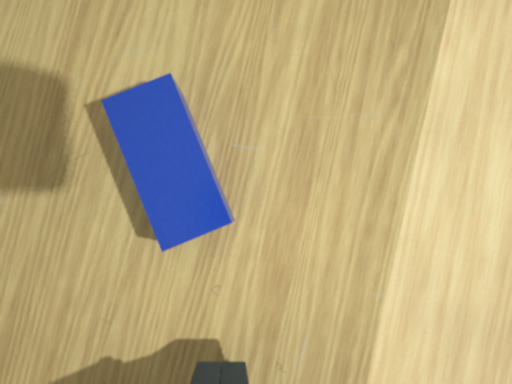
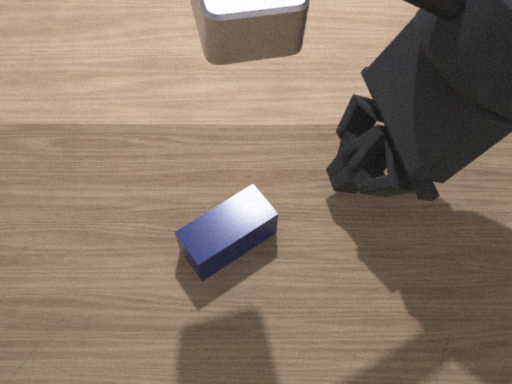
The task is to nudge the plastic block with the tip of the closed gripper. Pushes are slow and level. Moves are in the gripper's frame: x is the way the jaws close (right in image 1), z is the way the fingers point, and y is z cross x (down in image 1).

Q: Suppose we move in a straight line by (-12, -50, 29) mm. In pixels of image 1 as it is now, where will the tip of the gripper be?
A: (191, 216)

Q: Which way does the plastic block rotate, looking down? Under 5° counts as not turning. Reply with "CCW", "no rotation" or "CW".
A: no rotation

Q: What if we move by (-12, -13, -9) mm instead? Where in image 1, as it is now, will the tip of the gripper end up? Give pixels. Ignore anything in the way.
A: (180, 378)
